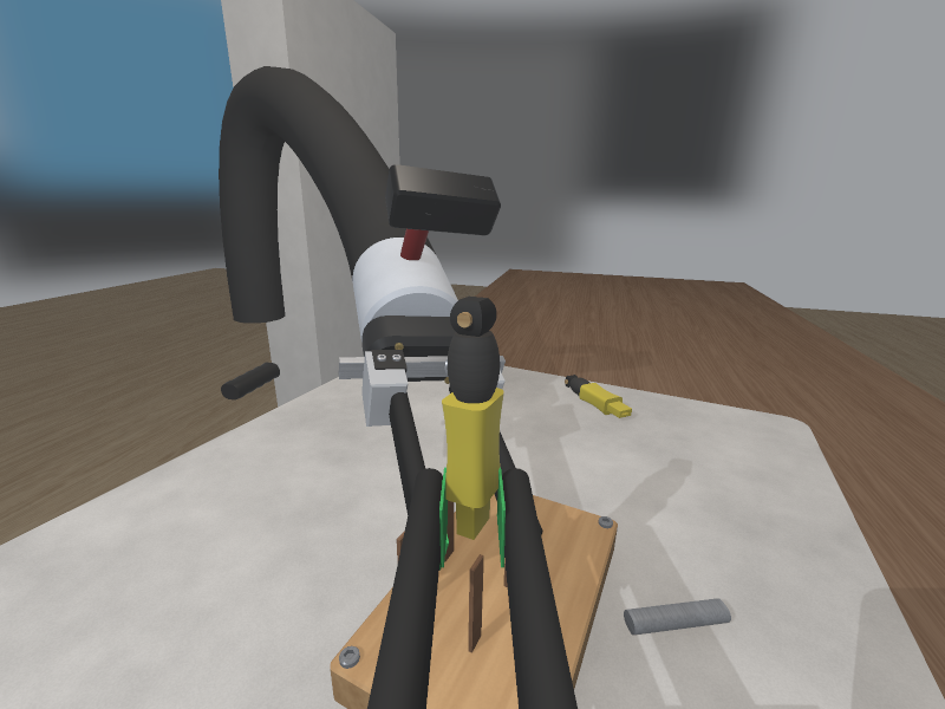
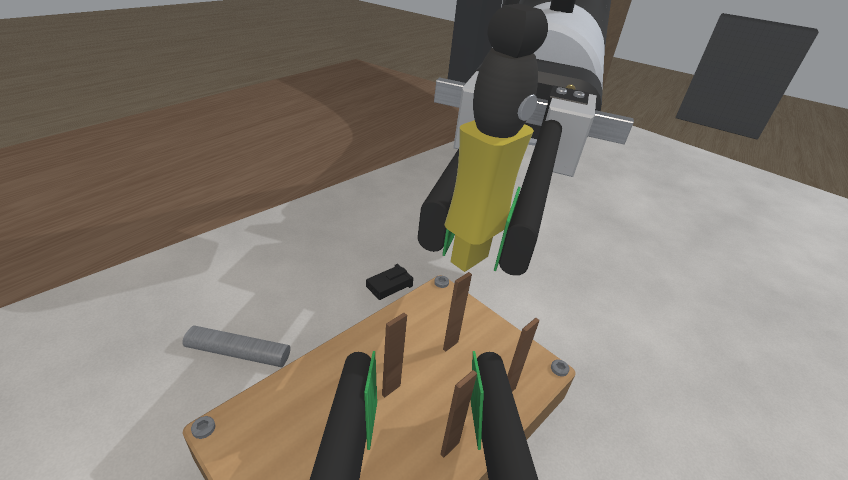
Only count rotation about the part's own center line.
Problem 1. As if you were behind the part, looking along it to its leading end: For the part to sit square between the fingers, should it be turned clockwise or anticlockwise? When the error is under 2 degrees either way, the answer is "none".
Anticlockwise
